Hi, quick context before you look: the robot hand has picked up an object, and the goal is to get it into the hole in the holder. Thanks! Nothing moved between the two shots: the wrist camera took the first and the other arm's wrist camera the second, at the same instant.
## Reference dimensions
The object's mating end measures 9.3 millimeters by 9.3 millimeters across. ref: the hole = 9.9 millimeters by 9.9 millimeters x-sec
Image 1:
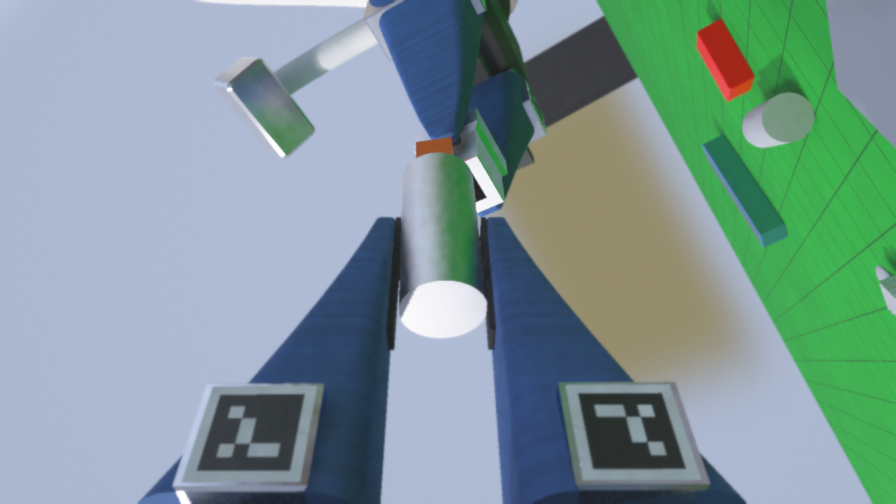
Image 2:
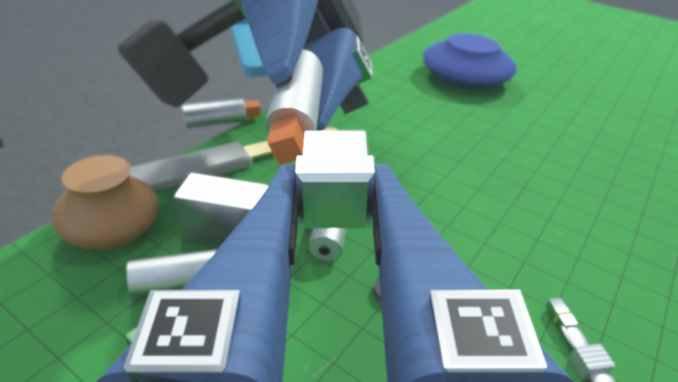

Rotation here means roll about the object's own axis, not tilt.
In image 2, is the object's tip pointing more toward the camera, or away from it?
toward
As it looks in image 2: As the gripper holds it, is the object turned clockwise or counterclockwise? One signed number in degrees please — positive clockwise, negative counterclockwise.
8
